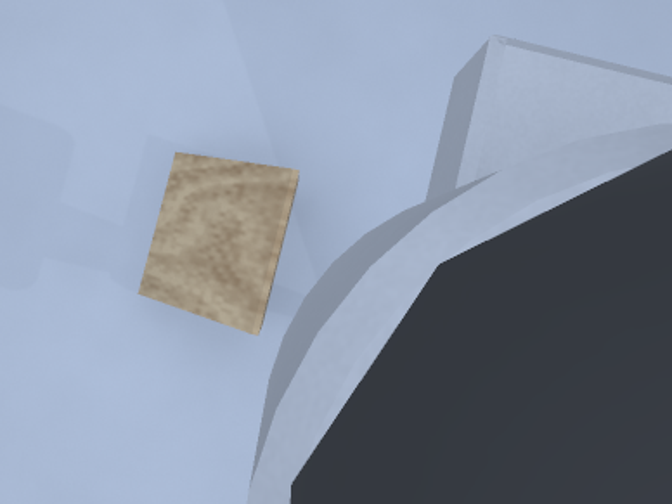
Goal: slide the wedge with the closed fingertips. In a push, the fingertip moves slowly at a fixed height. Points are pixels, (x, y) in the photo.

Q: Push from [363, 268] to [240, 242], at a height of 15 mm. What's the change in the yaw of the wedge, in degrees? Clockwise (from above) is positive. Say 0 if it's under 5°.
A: 0
